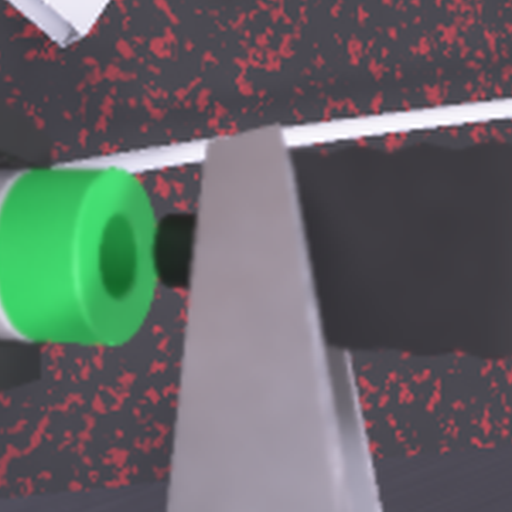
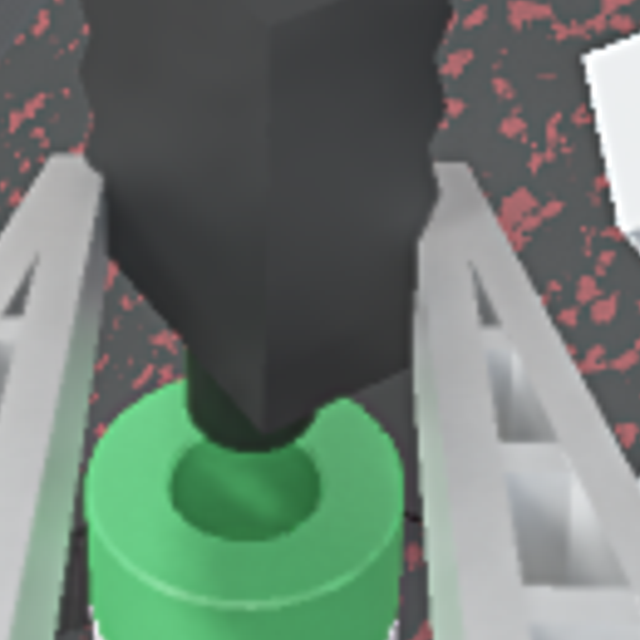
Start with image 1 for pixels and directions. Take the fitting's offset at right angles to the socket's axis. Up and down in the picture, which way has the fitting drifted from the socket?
Up
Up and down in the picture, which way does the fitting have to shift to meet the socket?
Down
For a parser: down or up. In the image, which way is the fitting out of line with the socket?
up
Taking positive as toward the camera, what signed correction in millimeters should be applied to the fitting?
+1.2 mm
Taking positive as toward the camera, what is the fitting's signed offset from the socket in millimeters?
-1.2 mm
